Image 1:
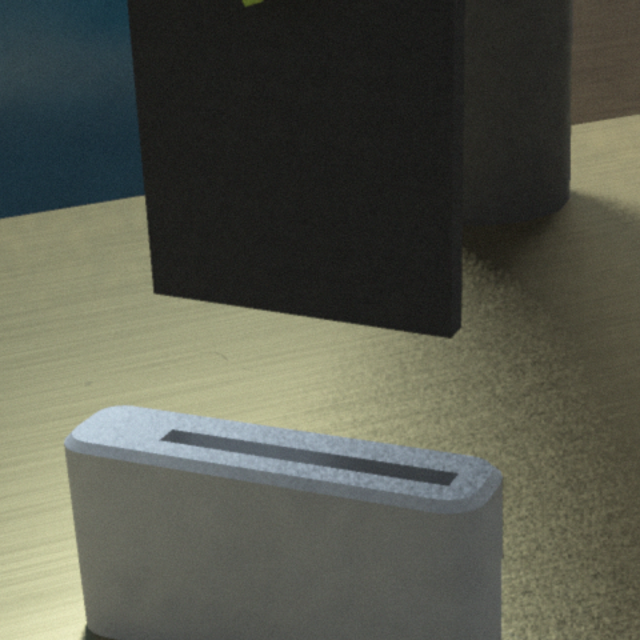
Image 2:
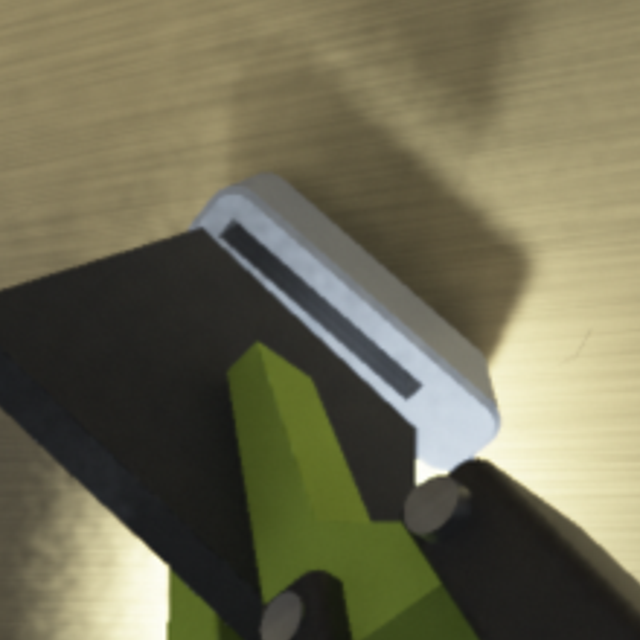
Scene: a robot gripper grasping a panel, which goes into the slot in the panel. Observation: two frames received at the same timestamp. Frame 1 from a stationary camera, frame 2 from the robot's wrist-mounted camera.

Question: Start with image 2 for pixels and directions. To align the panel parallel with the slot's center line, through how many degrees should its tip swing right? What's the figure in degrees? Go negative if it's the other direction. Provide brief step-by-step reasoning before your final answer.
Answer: Tip at (300, 335)
50 mm back along its center line: (254, 407)
If it were straight, that would be at (252, 425)
The difference has a component of 0.8 px right
At about 7.08 px/mm, that's 0.8 / 7.08 = 0.1 mm
Its tail end leans asin(0.1 / 50) = 0° that way
Final answer: 0
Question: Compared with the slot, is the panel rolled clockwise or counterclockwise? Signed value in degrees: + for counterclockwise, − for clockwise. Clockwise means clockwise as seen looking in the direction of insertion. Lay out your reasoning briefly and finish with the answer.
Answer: Across its tip, its midline runs from (194, 235) to (407, 435)
Matched to the slot, that would run from (192, 238) to (410, 433)
So it's rolled about 1° clockwise
Final answer: -1
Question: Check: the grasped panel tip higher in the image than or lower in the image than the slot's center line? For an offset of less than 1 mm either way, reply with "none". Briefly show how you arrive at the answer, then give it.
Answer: Tip at (300, 335), slot at (320, 310)
Gap along the axis ≈ 29.0 mm
Pushed straight in, it lands at (317, 303)
Its miss has a component of 6.8 px up in the image
Scale that way ≈ 4.26 px/mm
Offset = 6.8 / 4.26 = 1.6 mm
Final answer: Higher
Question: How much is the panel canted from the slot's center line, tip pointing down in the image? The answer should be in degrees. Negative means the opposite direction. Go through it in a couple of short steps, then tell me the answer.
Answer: Tip at (300, 335)
50 mm back along its center line: (254, 407)
If it were straight, that would be at (252, 425)
The difference has a component of 18.2 px up in the image
At about 6.63 px/mm, that's 18.2 / 6.63 = 2.7 mm
Its tail end leans asin(2.7 / 50) = 3° that way, so its tip points down in the image
Final answer: 3
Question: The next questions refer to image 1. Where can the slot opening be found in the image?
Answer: (302, 456)
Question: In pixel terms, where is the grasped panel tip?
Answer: (300, 310)
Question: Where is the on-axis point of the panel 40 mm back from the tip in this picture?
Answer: (290, 85)
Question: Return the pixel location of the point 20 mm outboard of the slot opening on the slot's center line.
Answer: (297, 355)
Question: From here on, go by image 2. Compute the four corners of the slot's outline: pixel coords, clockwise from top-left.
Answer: (232, 217), (424, 385), (406, 401), (218, 235)
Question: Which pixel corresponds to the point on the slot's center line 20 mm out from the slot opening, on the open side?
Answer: (309, 331)
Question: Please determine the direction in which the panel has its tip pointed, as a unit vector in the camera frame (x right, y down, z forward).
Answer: [0.31, -0.29, 0.91]
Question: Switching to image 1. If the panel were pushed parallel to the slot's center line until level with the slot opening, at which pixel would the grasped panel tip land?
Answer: (308, 459)
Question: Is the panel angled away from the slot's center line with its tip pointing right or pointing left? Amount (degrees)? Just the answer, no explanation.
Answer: Left, 1°
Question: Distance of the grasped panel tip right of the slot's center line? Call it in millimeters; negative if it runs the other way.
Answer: 1.0
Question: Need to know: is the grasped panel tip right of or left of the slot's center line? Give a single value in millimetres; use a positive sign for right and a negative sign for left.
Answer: 1.0
